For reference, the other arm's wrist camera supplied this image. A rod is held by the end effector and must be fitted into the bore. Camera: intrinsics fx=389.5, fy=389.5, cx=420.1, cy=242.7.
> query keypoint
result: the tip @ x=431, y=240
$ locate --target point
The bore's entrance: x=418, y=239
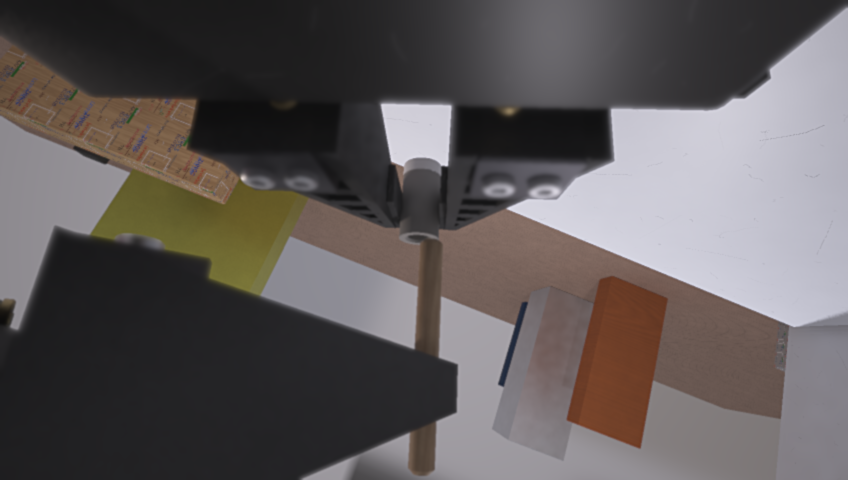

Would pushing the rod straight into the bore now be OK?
No. Shift the rod 4.4 mm to the left and 15.9 mm away from the viewer. Then slide it straight in.
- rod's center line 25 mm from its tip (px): x=428, y=319
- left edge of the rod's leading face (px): x=424, y=240
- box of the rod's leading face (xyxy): [424, 238, 439, 242]
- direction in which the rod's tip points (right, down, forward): [0.05, -0.95, 0.29]
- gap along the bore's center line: 5.4 mm
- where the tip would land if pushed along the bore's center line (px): x=432, y=224
